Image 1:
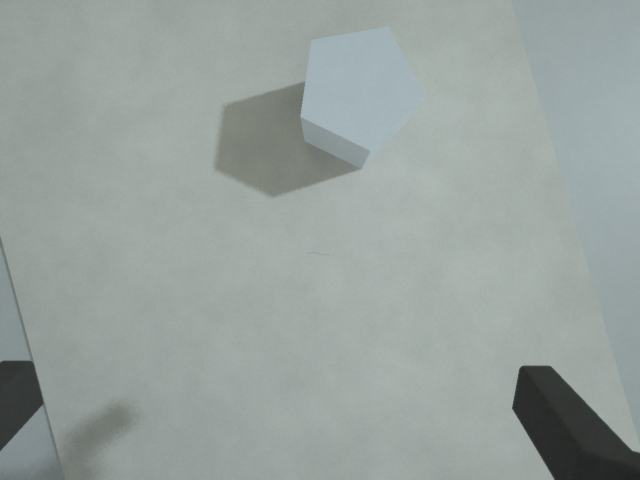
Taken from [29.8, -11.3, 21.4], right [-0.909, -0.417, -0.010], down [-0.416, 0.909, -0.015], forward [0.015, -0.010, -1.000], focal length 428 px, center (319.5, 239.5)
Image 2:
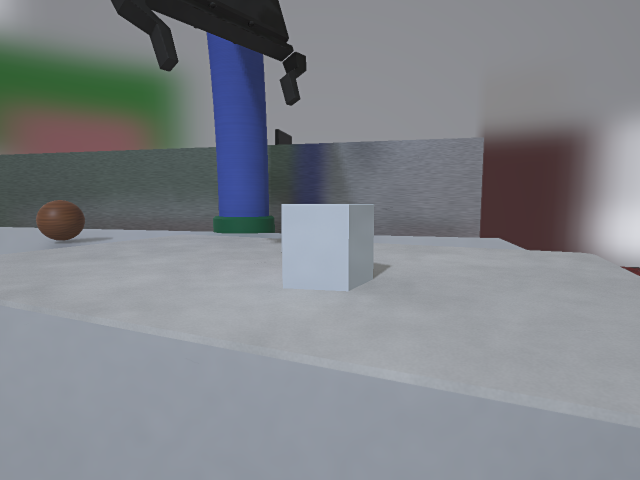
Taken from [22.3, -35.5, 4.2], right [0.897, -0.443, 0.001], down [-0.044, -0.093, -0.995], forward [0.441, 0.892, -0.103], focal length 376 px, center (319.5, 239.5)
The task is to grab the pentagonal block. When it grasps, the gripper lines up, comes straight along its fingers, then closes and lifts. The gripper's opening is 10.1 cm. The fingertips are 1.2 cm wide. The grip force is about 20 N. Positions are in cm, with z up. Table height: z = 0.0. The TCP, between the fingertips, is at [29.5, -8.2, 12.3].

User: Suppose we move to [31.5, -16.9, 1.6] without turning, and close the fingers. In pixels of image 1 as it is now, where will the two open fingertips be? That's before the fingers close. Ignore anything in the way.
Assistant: [233, 120] and [450, 121]

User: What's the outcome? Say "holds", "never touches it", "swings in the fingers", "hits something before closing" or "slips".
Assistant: holds
